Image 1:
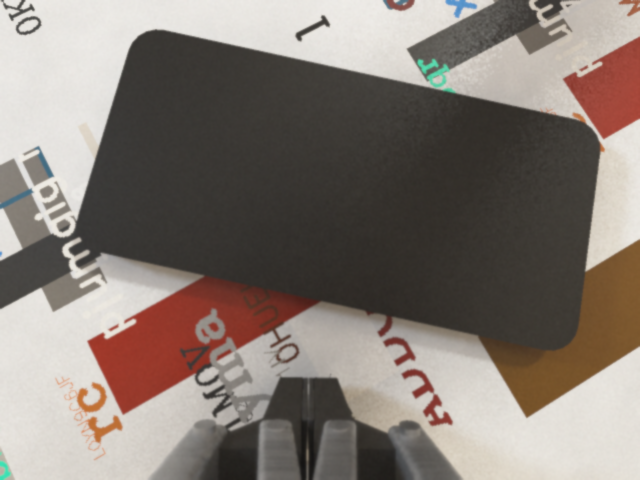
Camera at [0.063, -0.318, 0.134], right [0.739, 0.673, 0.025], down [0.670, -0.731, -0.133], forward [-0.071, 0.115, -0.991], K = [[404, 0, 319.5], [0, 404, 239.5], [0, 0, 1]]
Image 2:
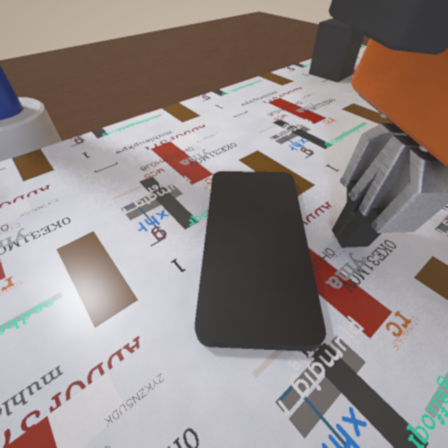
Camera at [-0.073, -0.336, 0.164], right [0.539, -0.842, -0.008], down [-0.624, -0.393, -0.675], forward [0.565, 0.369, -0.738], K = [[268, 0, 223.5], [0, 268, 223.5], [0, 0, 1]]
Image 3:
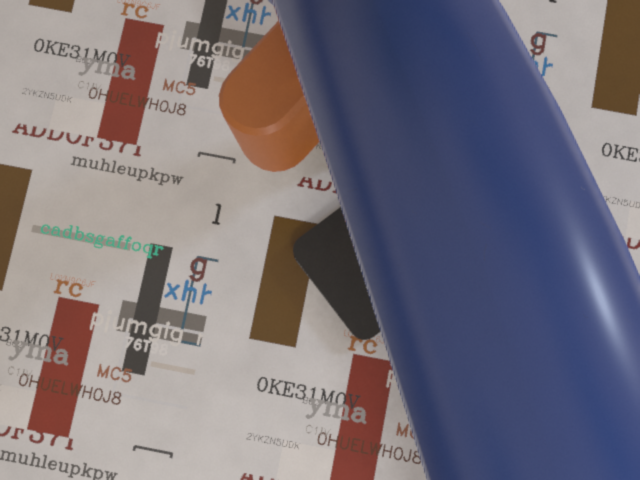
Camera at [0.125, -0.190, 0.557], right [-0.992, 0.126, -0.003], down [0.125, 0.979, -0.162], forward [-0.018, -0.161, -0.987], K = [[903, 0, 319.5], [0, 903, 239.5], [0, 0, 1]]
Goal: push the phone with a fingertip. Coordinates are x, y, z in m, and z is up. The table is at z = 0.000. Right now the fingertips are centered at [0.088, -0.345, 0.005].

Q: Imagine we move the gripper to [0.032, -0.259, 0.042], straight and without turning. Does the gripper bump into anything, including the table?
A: No.
